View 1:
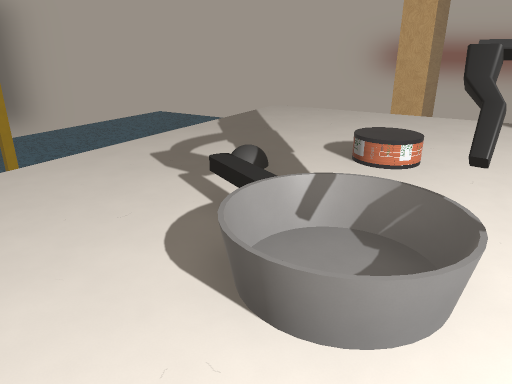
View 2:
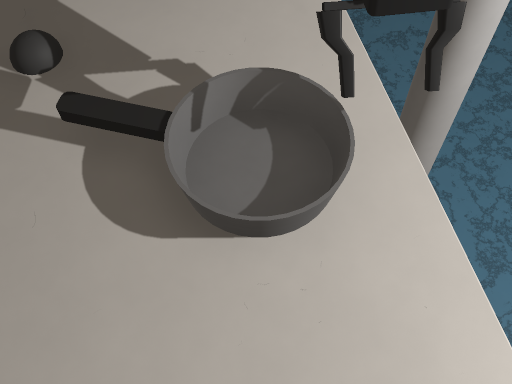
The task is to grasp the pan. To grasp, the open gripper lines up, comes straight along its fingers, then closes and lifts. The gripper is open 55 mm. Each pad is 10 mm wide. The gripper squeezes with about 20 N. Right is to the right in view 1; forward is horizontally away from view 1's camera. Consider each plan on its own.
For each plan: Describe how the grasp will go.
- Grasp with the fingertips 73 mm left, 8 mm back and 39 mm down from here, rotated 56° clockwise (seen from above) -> It slips out as the fingers close.
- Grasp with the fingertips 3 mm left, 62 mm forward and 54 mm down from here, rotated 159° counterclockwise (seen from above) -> It swings in the fingers, since they grip too far from its center of mass.
